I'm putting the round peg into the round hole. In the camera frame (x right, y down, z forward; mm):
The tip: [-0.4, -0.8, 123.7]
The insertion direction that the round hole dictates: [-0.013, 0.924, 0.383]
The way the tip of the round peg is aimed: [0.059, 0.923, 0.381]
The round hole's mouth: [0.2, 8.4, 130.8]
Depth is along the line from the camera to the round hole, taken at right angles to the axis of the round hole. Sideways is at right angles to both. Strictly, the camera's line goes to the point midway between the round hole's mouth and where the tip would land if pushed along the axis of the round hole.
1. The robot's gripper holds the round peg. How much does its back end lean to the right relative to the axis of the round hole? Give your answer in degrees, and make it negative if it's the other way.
-4.1

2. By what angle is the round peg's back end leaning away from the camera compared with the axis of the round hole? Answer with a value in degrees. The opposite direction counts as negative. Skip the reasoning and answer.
0.1

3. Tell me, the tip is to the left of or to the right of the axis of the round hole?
Left

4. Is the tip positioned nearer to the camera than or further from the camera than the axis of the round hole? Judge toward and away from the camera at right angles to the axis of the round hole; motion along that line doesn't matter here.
Nearer
